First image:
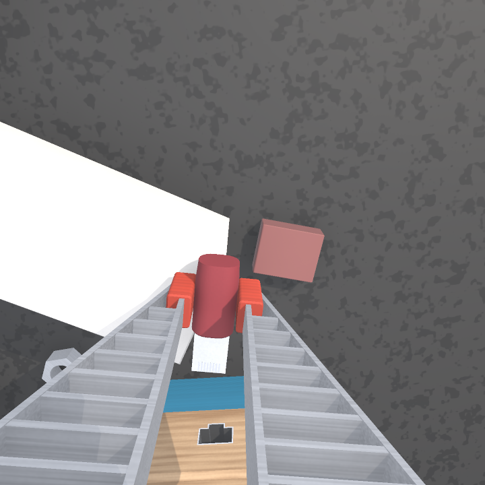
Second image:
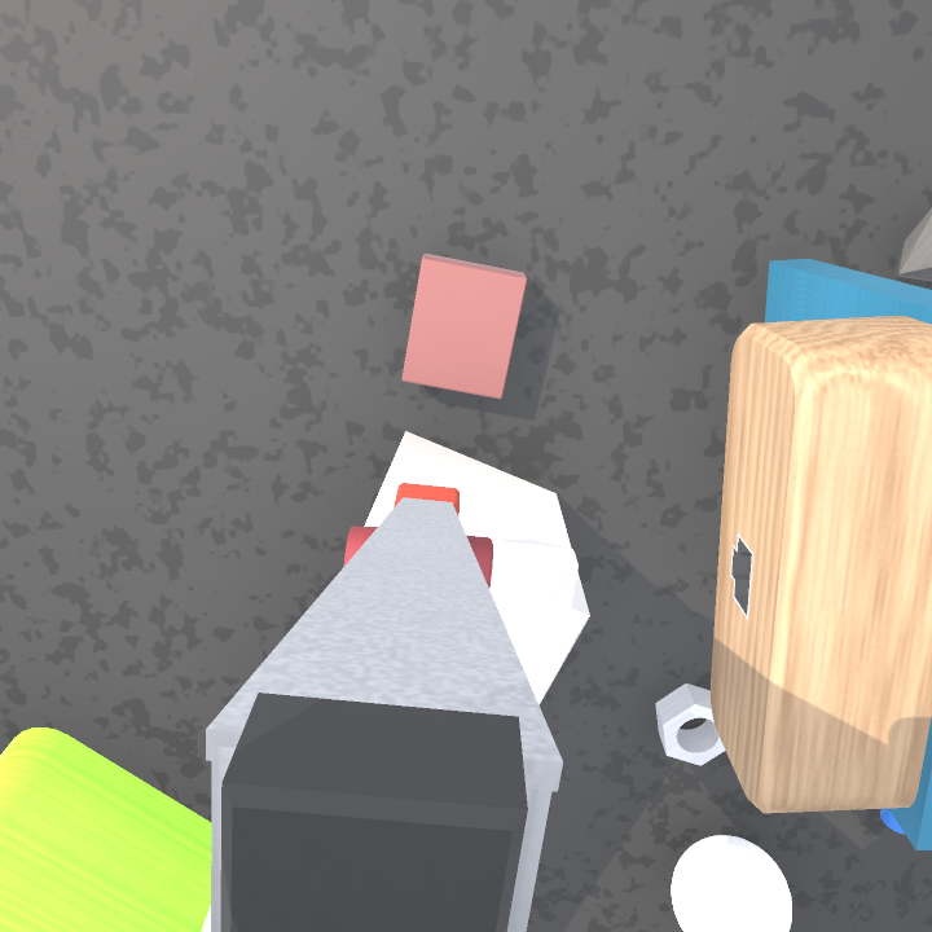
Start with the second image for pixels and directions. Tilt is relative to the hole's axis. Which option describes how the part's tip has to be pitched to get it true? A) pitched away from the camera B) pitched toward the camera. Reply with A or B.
B
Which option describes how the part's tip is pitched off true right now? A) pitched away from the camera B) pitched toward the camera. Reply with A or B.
A
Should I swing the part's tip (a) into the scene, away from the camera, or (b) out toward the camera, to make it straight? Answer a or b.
b
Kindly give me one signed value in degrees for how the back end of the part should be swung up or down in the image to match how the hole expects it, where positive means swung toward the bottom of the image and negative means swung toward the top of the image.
+8°
